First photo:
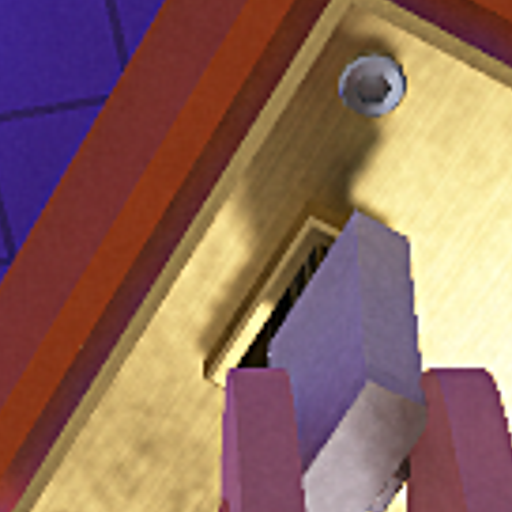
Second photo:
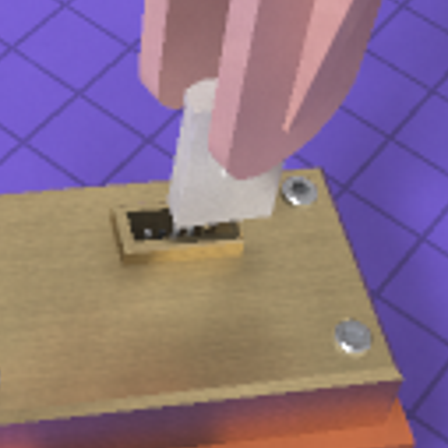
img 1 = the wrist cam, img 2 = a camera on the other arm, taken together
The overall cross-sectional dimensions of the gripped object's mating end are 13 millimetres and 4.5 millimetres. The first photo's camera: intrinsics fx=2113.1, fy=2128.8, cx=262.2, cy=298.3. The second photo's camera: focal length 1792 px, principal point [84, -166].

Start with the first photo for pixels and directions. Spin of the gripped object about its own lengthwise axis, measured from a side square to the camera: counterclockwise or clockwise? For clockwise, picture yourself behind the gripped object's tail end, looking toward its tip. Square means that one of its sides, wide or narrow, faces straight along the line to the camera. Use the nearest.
clockwise

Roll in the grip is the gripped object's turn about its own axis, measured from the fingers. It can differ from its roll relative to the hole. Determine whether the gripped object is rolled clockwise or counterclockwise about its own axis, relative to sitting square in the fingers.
clockwise

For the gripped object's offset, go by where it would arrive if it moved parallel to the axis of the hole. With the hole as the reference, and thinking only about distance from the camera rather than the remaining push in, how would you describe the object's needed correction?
Further from the camera
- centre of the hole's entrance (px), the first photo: [299, 323]
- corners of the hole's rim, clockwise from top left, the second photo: [125, 211], [222, 203], [231, 232], [133, 241]
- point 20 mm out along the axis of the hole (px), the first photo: [307, 474]
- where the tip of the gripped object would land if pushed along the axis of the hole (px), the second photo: [215, 220]
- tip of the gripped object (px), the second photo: [218, 209]
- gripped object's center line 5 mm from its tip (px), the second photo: [223, 185]

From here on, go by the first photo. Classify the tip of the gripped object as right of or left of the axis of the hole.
right

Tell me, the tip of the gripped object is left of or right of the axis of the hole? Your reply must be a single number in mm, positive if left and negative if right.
-3.0
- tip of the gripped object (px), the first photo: [337, 289]
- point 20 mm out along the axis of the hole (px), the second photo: [203, 121]
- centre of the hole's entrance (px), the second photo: [178, 222]
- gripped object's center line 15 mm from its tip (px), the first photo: [343, 404]
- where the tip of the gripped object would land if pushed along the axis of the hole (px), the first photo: [336, 274]

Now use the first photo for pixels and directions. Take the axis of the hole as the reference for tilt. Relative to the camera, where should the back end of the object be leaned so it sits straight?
Toward the camera
